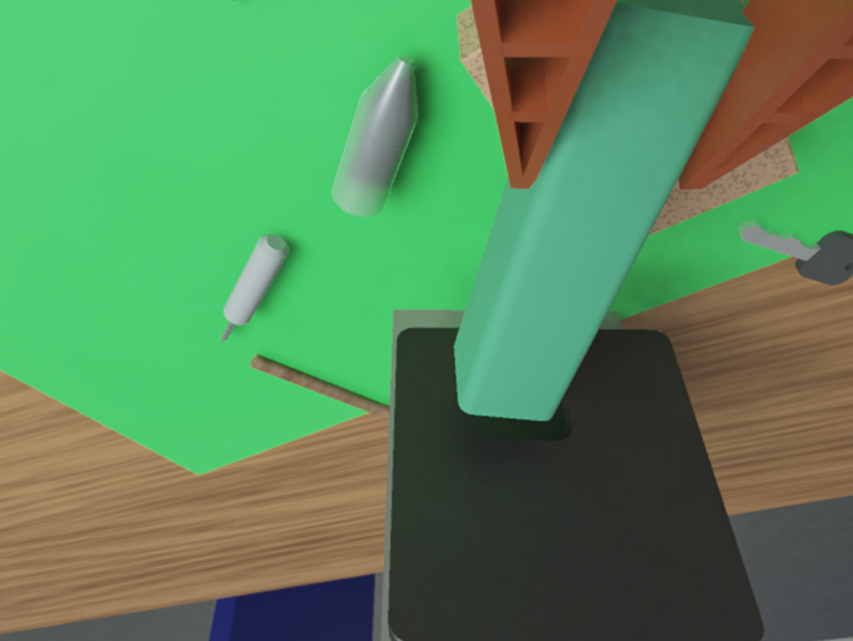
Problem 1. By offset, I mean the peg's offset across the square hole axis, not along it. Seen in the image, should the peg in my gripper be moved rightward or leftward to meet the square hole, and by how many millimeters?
Rightward, 5.4 mm

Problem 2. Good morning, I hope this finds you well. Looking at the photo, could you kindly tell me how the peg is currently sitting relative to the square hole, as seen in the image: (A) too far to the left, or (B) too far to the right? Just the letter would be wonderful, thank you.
A

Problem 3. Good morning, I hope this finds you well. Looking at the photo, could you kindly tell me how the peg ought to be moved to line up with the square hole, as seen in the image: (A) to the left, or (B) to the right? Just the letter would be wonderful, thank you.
B

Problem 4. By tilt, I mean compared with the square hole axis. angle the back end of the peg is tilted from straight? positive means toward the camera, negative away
-6°

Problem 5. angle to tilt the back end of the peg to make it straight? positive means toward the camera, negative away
+6°

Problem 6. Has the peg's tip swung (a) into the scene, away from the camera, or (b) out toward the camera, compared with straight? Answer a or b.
b

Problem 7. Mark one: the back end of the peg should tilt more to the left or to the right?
left

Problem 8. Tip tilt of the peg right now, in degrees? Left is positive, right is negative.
+8°

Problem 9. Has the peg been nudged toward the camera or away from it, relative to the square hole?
Toward it

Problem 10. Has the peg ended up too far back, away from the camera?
No

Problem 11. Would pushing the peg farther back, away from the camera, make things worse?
No
